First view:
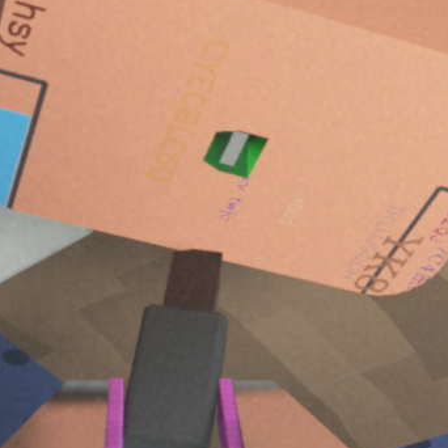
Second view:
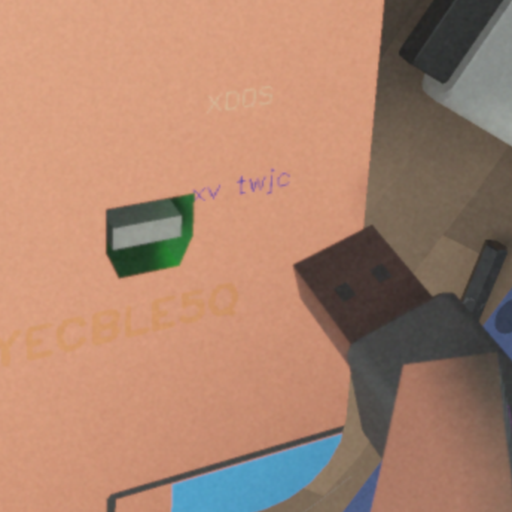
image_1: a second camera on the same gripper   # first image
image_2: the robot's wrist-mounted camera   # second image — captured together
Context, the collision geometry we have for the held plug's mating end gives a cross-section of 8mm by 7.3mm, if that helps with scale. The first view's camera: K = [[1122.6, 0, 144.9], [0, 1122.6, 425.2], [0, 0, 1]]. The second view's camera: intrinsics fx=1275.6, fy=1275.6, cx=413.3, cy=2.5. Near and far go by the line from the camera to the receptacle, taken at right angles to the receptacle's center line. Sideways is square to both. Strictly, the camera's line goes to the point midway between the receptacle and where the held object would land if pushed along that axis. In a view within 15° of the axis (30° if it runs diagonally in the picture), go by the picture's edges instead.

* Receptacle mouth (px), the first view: [233, 152]
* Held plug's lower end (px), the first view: [197, 266]
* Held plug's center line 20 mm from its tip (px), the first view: [177, 374]
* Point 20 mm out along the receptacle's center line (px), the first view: [234, 256]
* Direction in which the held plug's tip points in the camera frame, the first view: [0.16, -0.83, 0.53]
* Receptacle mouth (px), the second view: [150, 237]
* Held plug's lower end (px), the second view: [337, 270]
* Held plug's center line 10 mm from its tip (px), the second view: [393, 343]
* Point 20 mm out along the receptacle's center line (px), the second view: [233, 365]
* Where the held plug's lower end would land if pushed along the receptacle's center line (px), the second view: [289, 215]
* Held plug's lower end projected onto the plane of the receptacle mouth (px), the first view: [198, 215]

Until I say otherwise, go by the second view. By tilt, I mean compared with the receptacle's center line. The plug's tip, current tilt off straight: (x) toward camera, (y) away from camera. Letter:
x

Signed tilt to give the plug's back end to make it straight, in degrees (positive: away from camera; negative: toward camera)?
-7°

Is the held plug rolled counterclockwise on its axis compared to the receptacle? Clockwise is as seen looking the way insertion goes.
Yes

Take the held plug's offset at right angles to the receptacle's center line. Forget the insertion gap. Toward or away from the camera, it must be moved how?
Toward the camera

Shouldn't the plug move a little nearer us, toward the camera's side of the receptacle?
Yes

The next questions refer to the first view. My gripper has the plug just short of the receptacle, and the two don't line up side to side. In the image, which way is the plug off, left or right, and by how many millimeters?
Left, 5.3 mm

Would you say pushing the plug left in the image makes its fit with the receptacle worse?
Yes

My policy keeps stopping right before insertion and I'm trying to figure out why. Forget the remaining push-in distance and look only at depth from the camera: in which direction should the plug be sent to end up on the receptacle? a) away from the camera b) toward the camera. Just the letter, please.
b

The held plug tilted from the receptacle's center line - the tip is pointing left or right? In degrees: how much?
7° right
